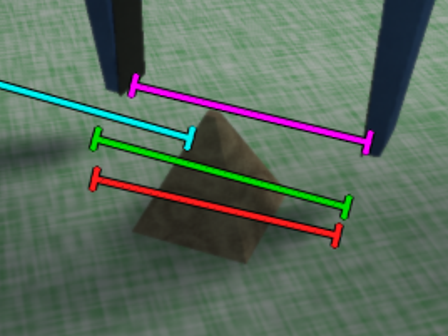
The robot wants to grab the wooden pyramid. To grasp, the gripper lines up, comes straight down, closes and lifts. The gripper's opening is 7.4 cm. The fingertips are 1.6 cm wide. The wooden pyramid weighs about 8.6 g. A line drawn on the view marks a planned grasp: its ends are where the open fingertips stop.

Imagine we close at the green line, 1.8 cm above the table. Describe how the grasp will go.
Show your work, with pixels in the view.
Open fingertips: (95, 138) and (346, 207)
Way in: clear.
The fingers overlap it by 1.5 cm from their tips.
Width at the pads: 1.6 cm
Once gripped, the pads press on it about 25° from head-on.
Weight: about 8.6 g
Center of mass: (212, 186), 0.3 cm horizontally from the middle of where it's gripped
The pads can hold that.
Answer: It's held firmly, and lifts cleanly.
